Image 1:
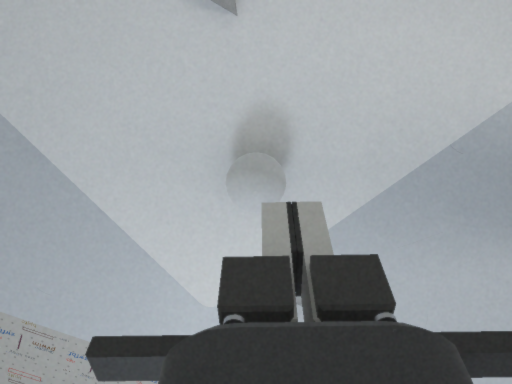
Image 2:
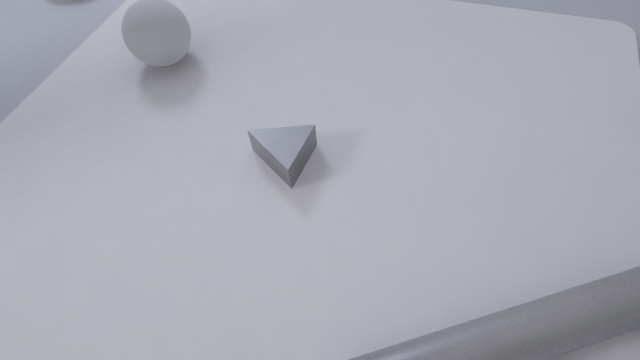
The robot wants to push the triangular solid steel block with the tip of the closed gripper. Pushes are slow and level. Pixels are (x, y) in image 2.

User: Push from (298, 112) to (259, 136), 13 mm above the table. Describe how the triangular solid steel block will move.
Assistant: It slides, and turns counterclockwise by about 30° (seen from above).
